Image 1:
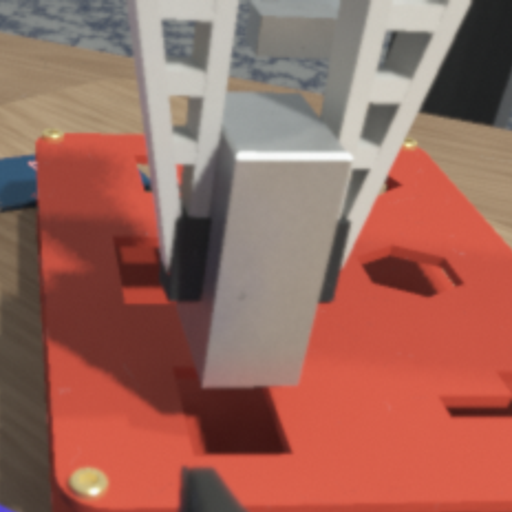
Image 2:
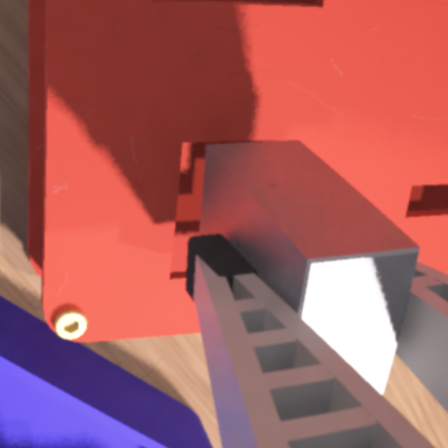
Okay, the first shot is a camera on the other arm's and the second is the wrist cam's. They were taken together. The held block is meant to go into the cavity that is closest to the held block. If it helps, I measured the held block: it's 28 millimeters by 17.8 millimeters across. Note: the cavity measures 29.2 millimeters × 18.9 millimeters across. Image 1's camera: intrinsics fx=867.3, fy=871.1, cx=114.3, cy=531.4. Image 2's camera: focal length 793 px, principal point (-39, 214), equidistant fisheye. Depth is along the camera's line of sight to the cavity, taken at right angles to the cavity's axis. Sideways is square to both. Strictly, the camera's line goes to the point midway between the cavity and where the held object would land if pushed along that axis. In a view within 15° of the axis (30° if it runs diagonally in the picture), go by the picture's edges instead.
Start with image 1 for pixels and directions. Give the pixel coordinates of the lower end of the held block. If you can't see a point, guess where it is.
(233, 346)

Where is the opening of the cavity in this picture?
(229, 408)

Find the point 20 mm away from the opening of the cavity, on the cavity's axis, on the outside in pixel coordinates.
(245, 318)

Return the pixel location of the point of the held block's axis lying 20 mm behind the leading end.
(250, 247)

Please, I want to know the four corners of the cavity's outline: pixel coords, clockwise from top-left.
(172, 367), (260, 366), (293, 454), (193, 456)

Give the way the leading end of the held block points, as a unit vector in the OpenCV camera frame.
[-0.05, 0.72, 0.69]

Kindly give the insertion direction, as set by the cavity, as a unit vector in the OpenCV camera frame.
[-0.05, 0.72, 0.69]

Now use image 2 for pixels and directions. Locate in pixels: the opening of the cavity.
(221, 211)

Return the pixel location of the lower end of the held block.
(245, 213)

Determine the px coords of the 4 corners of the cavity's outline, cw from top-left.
(182, 142), (274, 140), (255, 273), (169, 279)

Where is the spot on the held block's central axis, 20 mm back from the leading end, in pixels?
(289, 268)

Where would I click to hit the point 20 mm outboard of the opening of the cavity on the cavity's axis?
(259, 261)

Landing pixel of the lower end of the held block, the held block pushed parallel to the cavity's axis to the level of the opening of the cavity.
(224, 188)

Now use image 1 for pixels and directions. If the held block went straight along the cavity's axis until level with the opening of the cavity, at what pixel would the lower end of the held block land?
(225, 394)

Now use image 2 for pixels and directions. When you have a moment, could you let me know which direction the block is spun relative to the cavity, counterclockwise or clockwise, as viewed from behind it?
Counterclockwise

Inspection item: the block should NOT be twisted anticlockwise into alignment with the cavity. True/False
True

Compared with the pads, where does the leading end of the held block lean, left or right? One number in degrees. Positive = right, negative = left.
1

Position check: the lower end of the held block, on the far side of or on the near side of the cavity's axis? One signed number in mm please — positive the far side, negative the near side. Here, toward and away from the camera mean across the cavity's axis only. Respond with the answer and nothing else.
-3.6
